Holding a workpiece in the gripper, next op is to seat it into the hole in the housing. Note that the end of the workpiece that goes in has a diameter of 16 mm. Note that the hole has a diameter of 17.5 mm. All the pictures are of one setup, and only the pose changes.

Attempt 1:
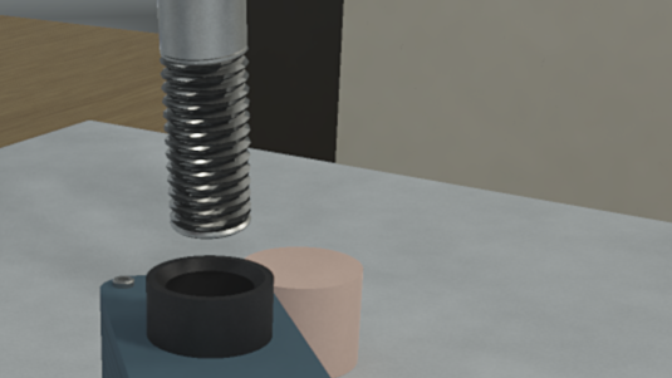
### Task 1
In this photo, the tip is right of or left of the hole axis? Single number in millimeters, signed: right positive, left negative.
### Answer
0.1
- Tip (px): [210, 223]
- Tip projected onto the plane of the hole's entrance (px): [210, 277]
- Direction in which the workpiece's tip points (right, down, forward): [0.10, 0.86, 0.49]
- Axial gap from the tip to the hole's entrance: 11.1 mm

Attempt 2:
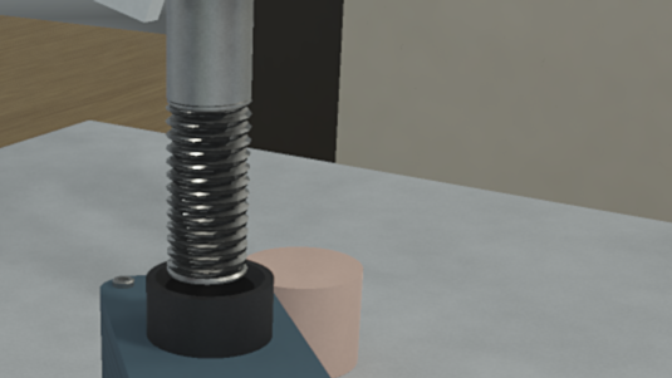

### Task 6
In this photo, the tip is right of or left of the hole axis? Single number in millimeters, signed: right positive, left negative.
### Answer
-0.6
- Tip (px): [206, 272]
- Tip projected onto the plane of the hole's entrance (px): [206, 277]
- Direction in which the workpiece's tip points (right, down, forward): [0.04, 0.91, 0.41]
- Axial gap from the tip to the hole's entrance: 1.1 mm

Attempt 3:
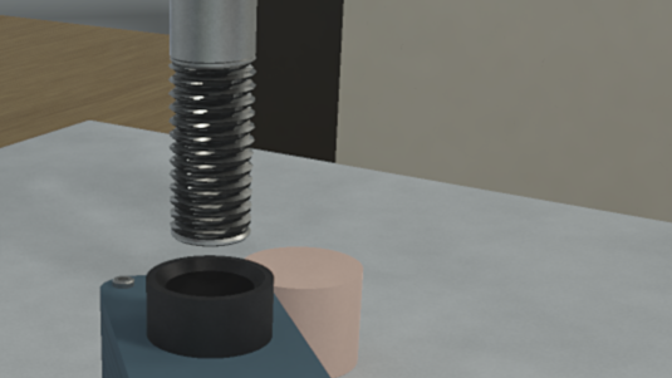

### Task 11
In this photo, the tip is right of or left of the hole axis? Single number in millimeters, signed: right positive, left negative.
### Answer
0.0
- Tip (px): [210, 234]
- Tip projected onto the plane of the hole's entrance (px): [209, 276]
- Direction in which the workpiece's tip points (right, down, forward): [0.04, 0.91, 0.41]
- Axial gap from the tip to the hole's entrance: 8.7 mm

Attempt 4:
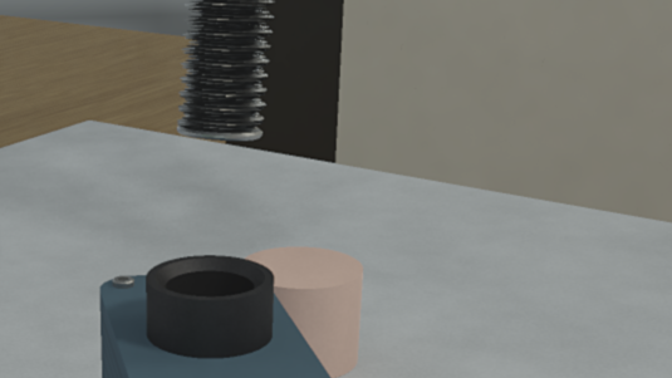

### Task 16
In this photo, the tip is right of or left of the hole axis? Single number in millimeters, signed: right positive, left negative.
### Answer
1.4
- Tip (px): [219, 134]
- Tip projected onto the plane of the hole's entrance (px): [217, 289]
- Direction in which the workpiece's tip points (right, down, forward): [-0.04, 0.95, 0.30]
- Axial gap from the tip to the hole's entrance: 30.1 mm
